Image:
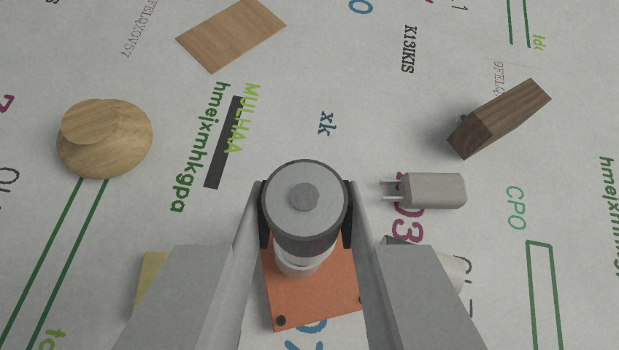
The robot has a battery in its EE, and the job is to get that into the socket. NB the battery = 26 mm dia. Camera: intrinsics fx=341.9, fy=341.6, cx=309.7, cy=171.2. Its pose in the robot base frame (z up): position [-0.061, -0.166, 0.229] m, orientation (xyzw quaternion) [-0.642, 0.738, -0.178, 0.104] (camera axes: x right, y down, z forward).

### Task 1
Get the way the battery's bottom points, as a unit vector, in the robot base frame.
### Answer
[-0.01, -0.07, -1.00]
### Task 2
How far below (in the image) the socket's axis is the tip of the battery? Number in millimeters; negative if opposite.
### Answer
+4
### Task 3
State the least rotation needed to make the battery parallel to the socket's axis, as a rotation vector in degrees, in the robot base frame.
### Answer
[4, -1, 0]
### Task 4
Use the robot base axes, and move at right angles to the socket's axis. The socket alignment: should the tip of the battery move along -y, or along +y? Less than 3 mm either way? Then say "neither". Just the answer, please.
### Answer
neither
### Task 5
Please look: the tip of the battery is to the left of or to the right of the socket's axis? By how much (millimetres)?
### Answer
0 mm
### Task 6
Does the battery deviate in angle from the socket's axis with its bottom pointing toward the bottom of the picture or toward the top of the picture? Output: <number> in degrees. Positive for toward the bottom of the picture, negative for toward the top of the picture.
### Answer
-0.1
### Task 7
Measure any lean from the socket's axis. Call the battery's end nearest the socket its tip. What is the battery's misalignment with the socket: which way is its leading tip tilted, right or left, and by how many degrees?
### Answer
Right, 4.3 degrees
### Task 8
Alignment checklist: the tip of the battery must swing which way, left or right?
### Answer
left
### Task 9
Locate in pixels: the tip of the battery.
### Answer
(306, 235)
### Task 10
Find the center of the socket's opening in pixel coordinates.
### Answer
(301, 240)
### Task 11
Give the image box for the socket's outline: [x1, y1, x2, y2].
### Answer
[276, 216, 326, 266]
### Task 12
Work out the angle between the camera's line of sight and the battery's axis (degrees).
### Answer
12.8°
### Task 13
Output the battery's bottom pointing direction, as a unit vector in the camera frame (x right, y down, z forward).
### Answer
[0.00, 0.40, 0.92]
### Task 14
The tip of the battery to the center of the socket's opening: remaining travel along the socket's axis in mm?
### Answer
Unclear from nearly end-on: roughly 21 to 40 mm. A look from the side would help.
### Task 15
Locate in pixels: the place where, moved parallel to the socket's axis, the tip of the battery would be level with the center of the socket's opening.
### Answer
(302, 248)
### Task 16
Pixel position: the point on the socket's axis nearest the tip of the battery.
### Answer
(305, 225)
